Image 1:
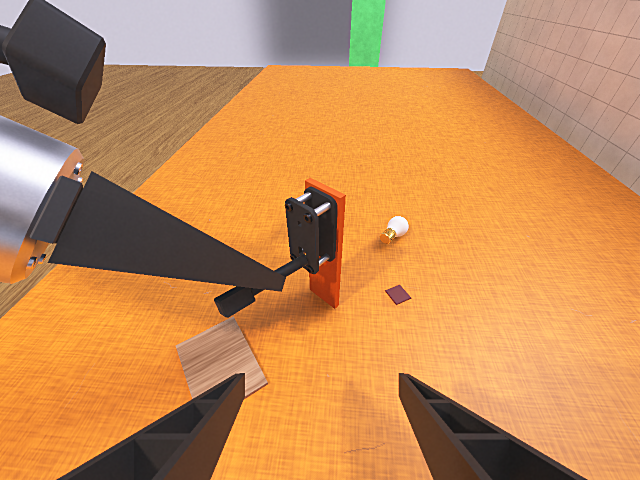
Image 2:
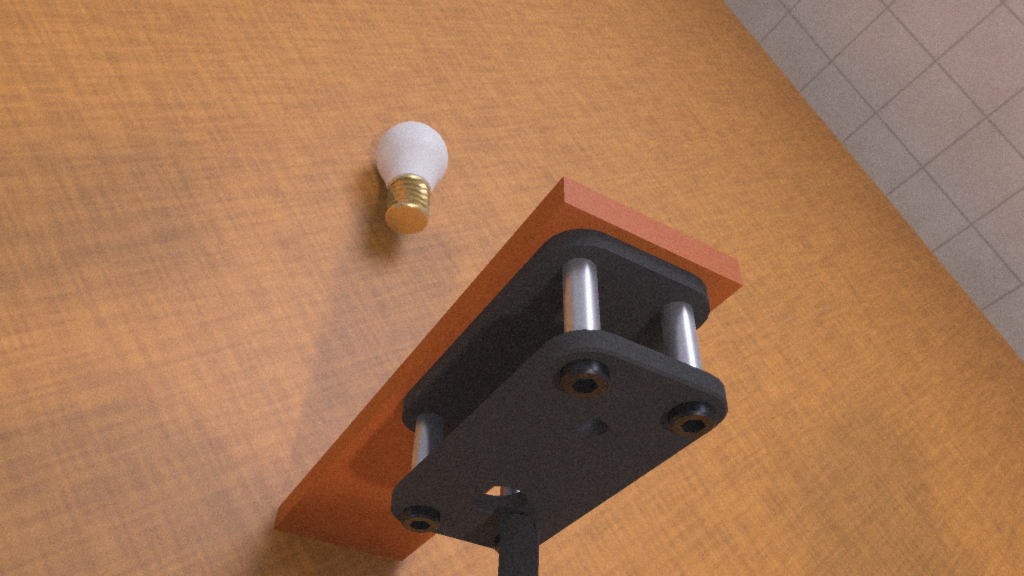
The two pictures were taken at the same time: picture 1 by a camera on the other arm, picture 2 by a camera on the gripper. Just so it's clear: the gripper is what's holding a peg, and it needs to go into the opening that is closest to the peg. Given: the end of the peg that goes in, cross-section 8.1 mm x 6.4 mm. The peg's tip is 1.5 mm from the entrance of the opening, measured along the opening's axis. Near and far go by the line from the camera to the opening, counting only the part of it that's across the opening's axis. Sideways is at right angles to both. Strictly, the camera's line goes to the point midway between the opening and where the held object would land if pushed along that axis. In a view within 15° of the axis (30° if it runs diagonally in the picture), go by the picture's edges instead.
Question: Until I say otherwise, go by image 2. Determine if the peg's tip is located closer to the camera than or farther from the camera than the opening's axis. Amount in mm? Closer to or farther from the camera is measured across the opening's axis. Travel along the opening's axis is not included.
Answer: Farther, 5 mm

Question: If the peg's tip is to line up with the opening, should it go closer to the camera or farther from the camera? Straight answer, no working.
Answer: Closer

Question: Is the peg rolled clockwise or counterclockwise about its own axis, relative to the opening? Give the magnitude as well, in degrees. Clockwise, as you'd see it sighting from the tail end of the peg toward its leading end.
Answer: Counterclockwise, 31°

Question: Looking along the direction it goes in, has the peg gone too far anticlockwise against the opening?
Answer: Yes

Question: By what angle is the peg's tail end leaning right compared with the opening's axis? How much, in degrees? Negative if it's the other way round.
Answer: -1

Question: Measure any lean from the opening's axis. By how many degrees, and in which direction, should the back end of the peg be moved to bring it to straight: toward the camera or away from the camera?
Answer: 5°, away from the camera
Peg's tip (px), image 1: (304, 259)
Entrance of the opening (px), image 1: (301, 252)
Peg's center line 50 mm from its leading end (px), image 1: (245, 294)
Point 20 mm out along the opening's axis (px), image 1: (280, 266)
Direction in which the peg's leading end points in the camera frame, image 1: [0.73, -0.41, 0.55]
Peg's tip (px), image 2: (515, 524)
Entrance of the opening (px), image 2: (498, 500)
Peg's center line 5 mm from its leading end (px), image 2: (514, 552)
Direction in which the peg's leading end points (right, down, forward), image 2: [0.04, -0.69, 0.72]
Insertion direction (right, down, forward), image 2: [0.02, -0.75, 0.66]
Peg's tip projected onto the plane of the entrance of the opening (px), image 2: (515, 516)
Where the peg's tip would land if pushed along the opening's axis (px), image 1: (306, 258)
